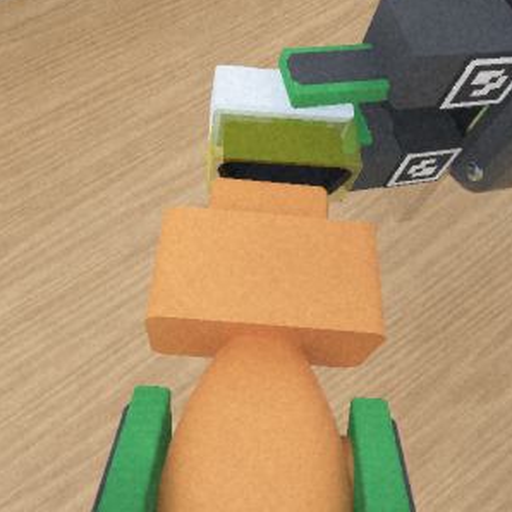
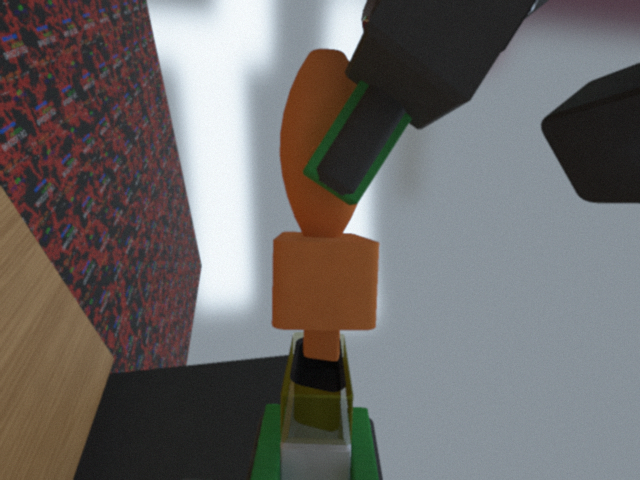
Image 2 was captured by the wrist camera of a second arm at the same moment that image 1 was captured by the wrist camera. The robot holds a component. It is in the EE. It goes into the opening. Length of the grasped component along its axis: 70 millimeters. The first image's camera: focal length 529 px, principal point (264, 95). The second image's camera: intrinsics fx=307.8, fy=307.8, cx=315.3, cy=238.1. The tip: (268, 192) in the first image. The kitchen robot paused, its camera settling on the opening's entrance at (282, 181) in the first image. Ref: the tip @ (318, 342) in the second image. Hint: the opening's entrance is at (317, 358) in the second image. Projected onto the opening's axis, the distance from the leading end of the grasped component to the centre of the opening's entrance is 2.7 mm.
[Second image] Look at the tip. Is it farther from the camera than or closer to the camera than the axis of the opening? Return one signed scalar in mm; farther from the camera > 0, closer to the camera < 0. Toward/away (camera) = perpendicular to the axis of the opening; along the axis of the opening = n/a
+3.0

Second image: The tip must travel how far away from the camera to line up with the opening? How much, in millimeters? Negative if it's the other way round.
-3.0

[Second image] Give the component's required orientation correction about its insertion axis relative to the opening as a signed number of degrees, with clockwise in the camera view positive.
4°

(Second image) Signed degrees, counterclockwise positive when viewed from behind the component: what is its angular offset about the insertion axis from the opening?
+4

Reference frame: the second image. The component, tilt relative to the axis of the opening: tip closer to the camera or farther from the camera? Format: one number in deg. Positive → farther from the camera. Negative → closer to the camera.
-4

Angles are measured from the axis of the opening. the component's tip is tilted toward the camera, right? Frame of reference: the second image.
yes
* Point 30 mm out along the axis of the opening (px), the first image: (292, 344)
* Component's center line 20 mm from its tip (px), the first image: (263, 297)
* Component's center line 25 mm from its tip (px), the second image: (321, 246)
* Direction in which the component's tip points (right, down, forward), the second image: [-0.02, 1.00, 0.07]
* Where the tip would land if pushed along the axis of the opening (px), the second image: (318, 351)
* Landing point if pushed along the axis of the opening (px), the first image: (267, 180)
